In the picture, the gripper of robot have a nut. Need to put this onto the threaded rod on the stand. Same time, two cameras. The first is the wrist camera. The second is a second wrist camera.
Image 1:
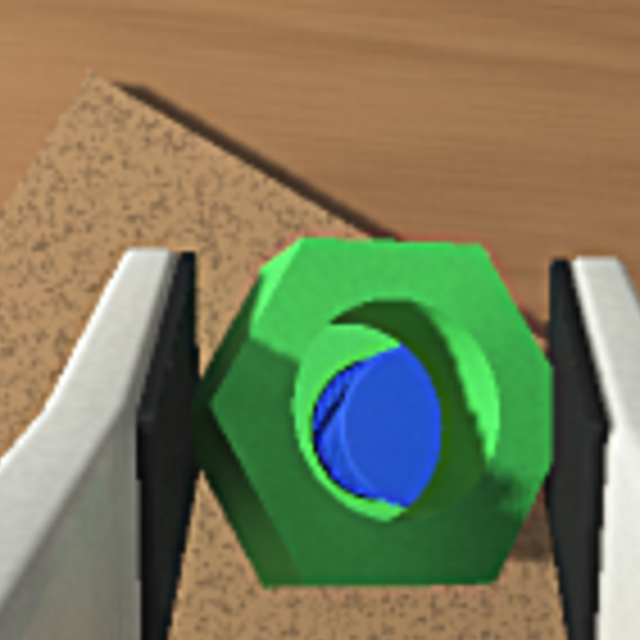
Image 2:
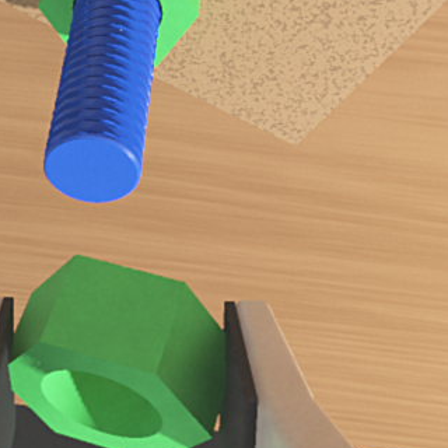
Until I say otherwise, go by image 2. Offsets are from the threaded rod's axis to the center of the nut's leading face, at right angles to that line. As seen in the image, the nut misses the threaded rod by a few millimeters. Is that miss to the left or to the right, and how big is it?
To the right, 9 mm
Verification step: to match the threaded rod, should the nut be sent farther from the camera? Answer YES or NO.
YES
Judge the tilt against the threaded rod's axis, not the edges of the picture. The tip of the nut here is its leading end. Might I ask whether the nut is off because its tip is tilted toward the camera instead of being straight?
Yes
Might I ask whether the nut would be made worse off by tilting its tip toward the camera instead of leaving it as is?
Yes
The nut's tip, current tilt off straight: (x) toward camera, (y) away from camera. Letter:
x
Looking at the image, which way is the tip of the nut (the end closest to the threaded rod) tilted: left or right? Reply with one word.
right
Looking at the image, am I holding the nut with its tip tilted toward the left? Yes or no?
No
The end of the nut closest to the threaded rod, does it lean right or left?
It leans right.
